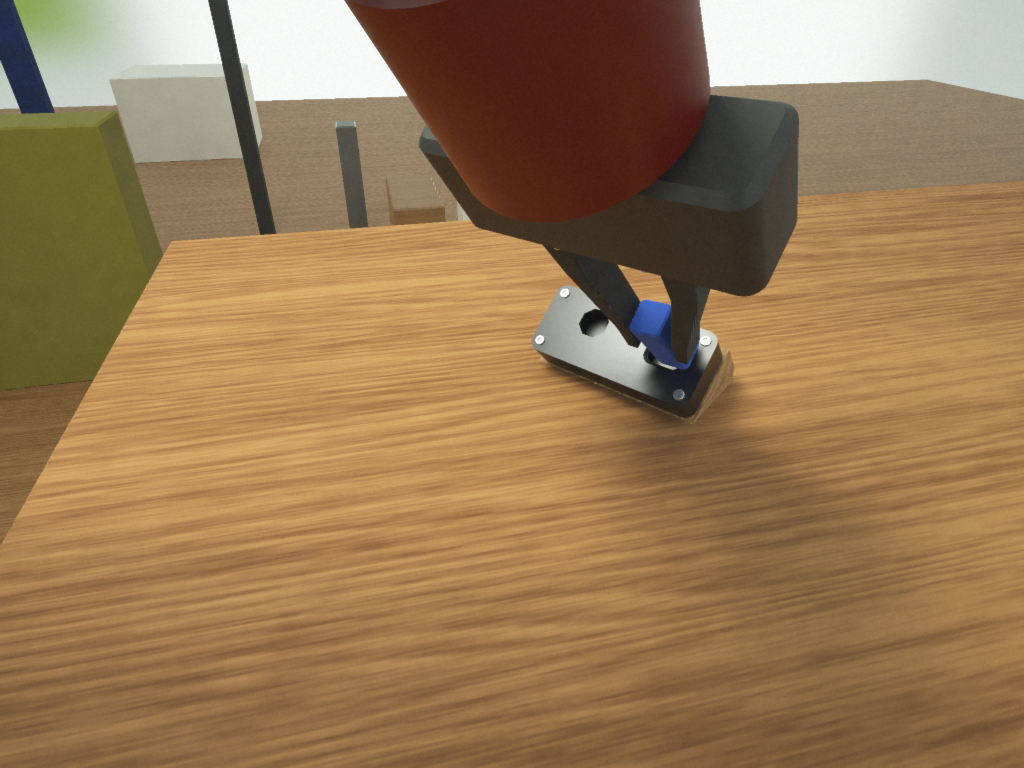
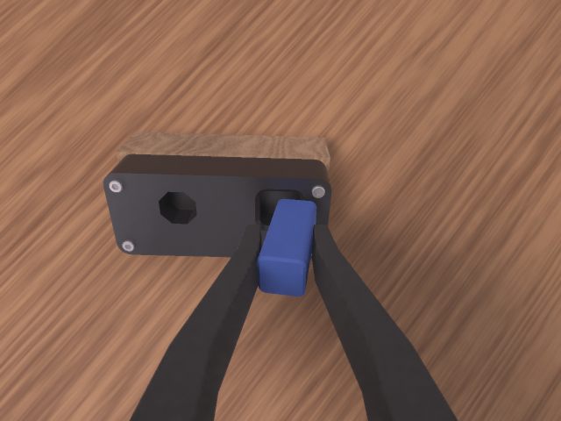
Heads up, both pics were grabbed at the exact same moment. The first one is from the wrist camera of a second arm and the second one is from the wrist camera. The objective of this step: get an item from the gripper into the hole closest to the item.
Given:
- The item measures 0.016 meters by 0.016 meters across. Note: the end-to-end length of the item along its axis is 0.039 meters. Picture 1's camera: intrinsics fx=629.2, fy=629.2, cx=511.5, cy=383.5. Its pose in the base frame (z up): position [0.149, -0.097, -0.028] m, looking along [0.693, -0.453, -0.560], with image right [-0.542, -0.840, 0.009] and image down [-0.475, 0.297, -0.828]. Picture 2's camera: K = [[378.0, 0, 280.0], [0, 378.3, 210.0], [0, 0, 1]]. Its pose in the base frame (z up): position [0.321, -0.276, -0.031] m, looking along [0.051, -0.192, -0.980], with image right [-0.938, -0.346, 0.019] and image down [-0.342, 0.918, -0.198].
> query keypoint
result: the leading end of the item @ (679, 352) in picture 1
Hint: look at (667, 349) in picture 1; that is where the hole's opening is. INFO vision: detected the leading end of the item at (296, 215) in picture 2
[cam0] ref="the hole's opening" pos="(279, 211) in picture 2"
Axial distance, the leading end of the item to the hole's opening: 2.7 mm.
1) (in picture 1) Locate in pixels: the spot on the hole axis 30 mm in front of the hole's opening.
(654, 324)
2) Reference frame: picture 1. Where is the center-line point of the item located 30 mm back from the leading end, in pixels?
(656, 325)
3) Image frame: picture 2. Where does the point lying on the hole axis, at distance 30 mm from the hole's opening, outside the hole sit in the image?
(279, 254)
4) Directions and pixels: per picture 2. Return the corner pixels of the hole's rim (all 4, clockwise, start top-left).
(259, 192), (300, 194), (298, 228), (259, 227)
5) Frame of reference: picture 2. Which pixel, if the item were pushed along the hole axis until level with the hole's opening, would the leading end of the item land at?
(296, 212)
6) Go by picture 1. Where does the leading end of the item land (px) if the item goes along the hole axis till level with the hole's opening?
(680, 354)
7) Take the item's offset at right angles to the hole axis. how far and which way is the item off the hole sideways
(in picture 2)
7 mm right
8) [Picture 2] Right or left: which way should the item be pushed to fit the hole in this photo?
It should be pushed to the left.
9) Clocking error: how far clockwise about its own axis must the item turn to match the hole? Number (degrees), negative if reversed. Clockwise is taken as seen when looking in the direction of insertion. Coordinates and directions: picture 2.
+2
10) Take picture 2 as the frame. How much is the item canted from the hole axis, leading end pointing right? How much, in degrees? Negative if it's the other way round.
+10
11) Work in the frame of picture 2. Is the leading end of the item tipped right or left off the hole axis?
Right
